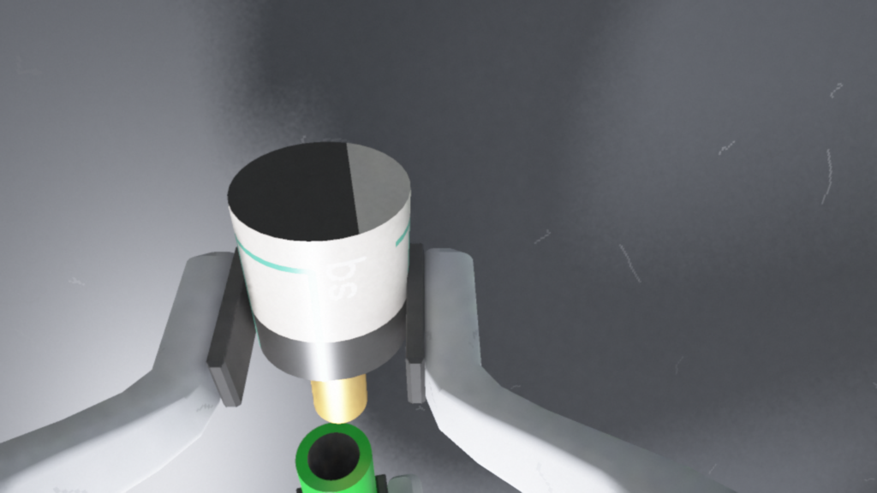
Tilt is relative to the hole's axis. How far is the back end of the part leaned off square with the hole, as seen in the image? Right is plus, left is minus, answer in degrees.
2.2°
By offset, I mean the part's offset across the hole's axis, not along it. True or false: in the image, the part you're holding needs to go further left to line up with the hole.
True
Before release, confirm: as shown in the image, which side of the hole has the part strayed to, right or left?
Right
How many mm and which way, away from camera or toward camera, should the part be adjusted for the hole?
2.6 mm toward the camera.
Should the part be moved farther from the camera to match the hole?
No
